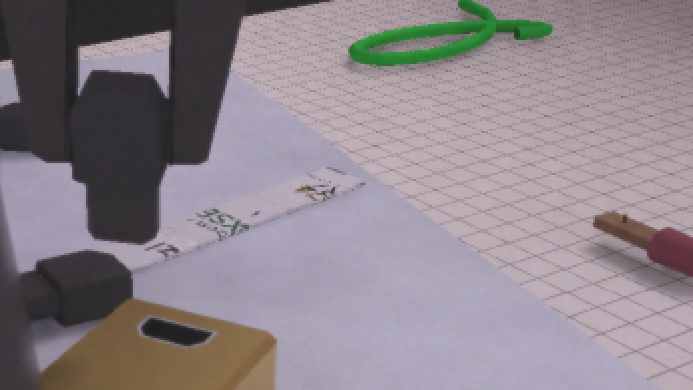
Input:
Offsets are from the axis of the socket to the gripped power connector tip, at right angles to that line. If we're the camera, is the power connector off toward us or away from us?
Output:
away from us

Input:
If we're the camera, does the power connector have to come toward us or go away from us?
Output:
toward us

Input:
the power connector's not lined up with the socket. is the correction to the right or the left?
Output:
to the right

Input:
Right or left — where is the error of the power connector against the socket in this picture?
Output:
Left

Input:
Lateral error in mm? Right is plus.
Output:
-11 mm

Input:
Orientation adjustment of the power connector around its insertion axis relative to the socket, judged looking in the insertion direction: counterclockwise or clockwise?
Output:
clockwise

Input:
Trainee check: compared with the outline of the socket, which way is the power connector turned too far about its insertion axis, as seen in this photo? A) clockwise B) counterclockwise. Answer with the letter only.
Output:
B

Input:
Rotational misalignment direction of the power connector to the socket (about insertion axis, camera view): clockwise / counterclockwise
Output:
counterclockwise

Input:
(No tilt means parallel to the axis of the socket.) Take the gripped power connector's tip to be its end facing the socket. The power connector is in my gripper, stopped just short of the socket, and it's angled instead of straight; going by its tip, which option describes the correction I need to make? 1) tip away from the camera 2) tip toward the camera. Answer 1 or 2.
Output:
2
